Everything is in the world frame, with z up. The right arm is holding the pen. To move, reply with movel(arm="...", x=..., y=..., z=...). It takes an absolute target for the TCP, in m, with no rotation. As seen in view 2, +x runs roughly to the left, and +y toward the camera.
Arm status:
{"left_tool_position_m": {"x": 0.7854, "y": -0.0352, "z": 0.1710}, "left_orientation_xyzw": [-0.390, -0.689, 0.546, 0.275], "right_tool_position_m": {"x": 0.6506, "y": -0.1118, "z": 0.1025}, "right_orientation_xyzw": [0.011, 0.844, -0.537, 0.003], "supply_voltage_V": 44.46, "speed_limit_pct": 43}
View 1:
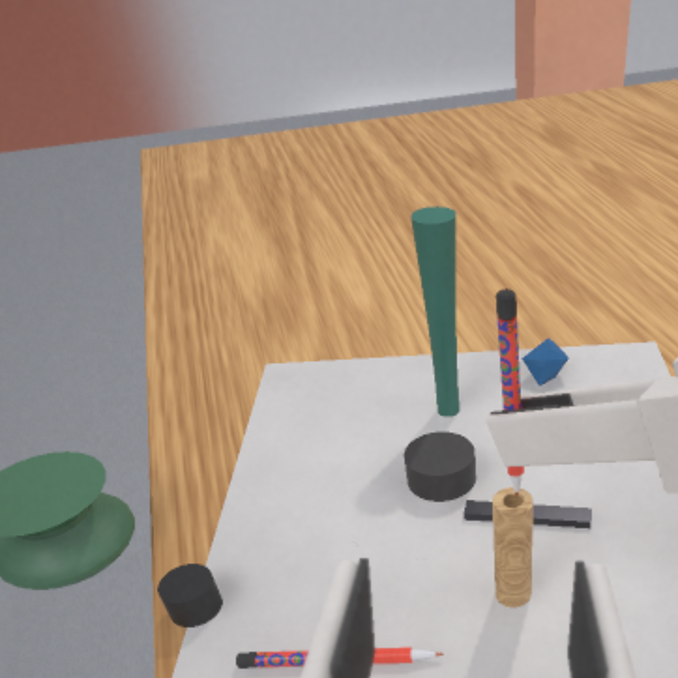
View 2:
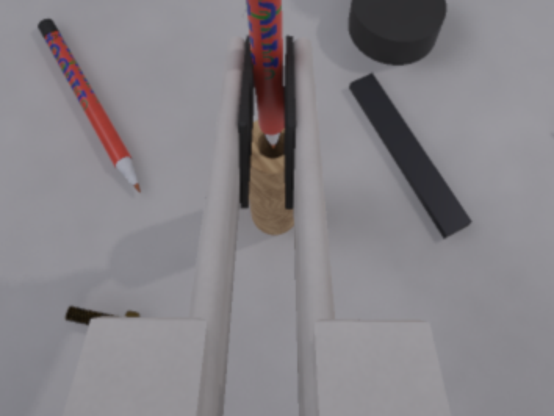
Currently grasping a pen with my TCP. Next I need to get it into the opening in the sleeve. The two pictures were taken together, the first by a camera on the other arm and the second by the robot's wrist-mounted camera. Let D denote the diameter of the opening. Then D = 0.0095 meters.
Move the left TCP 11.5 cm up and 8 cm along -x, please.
movel(arm="left", x=0.7054, y=-0.0352, z=0.2860)
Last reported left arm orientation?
[-0.390, -0.689, 0.546, 0.275]
